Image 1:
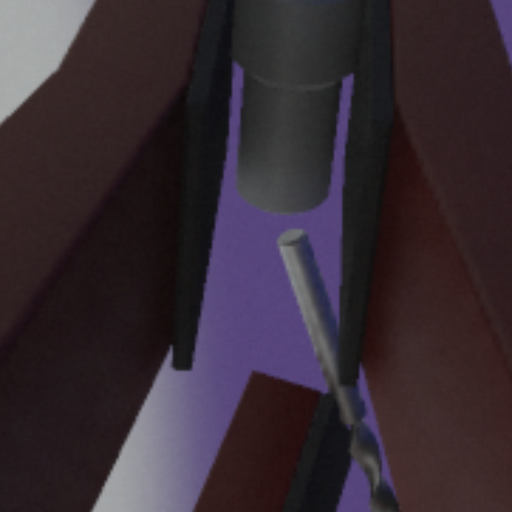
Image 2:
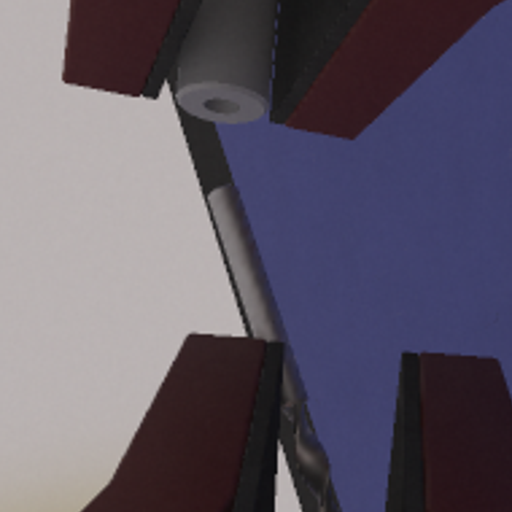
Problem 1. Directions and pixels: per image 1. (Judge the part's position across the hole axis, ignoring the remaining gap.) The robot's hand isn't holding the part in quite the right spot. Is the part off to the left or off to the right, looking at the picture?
It's off to the right.

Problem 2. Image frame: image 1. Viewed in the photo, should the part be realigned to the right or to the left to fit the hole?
Left

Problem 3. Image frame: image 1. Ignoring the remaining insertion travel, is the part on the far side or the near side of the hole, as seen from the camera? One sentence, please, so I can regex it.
It is on the far side.

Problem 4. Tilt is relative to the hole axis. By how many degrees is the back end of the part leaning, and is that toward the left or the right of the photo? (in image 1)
22°, toward the right.

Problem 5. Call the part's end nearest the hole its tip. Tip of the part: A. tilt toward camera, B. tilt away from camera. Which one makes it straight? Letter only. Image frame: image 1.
A

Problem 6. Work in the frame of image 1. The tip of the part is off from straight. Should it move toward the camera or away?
toward

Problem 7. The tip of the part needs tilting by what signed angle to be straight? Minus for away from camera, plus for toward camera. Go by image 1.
+7°
